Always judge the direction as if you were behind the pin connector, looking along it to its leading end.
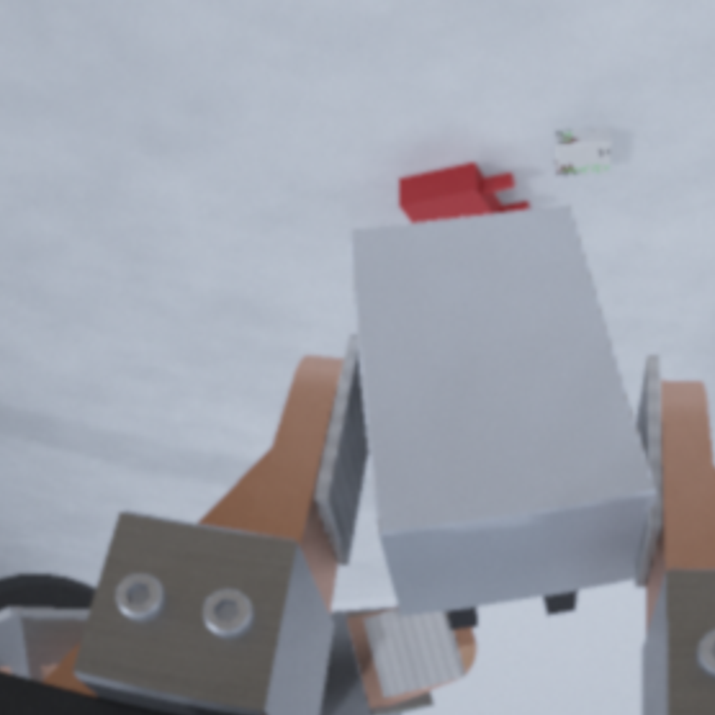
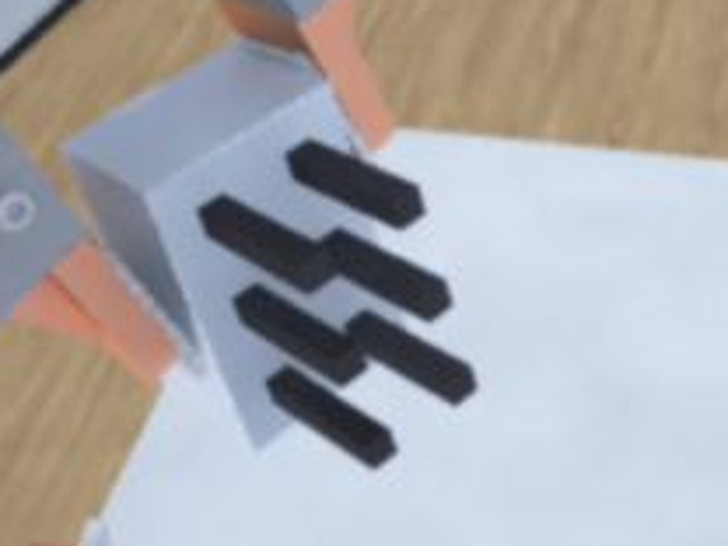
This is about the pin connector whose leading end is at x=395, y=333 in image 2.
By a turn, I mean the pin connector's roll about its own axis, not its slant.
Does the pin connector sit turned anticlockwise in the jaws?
Yes
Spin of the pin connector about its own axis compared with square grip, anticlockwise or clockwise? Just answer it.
Anticlockwise
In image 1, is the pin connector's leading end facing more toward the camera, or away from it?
Away
